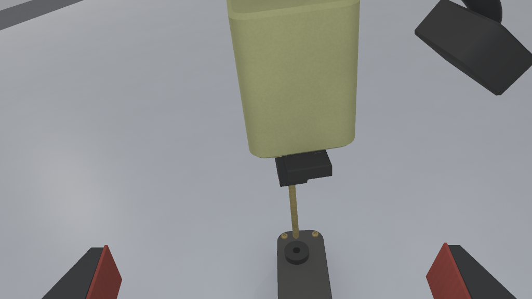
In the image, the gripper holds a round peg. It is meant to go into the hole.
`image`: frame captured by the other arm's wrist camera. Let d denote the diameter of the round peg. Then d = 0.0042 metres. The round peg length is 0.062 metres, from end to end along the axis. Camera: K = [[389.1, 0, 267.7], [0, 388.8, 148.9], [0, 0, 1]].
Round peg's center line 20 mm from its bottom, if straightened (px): [294, 217]
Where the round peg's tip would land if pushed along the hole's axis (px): [296, 246]
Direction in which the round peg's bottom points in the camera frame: [0.10, 0.81, 0.58]
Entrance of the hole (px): [296, 250]
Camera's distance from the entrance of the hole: 27.6 cm
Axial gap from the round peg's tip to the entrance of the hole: 9 mm
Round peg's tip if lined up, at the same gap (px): [295, 241]
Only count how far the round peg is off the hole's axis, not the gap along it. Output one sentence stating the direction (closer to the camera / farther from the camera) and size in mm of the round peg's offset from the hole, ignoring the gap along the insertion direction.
The round peg is 3 mm farther from the camera.
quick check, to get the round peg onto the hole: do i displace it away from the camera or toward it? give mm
toward the camera, 3 mm
